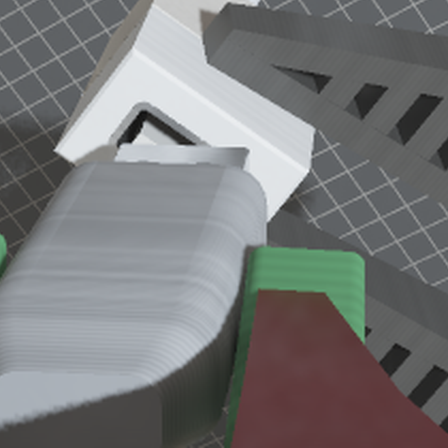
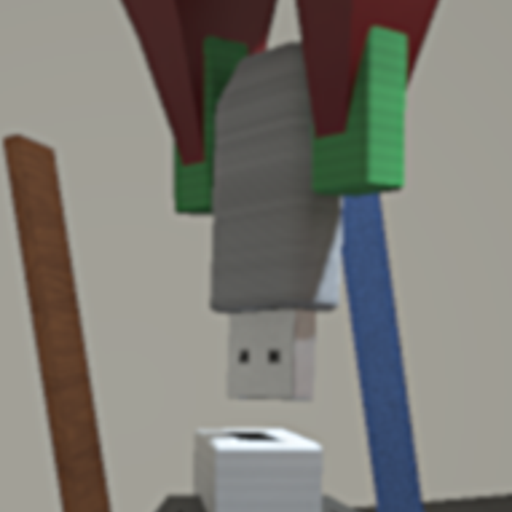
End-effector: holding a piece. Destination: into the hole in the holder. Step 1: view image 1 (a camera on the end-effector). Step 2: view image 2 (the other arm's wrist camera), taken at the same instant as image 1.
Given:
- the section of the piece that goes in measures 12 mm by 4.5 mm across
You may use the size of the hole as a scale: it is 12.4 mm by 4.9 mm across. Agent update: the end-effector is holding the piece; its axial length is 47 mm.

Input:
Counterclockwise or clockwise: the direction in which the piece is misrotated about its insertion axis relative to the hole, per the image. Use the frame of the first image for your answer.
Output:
counterclockwise
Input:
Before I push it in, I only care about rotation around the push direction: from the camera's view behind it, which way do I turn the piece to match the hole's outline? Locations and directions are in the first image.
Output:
Clockwise
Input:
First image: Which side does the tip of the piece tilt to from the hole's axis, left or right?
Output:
Right
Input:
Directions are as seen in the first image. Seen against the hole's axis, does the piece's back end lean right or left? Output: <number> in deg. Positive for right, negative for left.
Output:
-2.7
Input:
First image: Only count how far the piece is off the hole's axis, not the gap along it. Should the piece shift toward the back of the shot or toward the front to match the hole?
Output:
Toward the back
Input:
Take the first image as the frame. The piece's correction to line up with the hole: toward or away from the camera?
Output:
Away
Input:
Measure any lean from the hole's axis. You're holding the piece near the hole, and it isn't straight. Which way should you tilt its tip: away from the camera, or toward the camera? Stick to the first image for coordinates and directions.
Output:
toward
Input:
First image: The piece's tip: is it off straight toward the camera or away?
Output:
Away, by 3.0°.
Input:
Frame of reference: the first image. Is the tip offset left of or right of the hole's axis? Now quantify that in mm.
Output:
Right, 0.6 mm
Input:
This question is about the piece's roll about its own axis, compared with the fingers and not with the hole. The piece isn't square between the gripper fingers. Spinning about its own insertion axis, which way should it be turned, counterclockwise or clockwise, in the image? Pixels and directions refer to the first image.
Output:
clockwise
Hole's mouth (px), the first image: (181, 162)
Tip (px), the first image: (185, 167)
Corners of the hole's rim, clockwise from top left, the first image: (143, 107), (248, 180), (218, 217), (113, 144)
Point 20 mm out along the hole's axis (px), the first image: (150, 259)
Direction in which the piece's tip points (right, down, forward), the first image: [0.05, -0.20, 0.98]
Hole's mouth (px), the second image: (253, 436)
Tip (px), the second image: (268, 399)
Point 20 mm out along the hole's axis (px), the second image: (255, 288)
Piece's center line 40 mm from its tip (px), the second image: (279, 105)
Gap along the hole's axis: 5.1 mm
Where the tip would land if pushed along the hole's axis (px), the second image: (268, 436)
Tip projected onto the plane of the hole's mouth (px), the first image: (192, 145)
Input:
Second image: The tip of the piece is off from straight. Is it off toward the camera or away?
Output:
toward
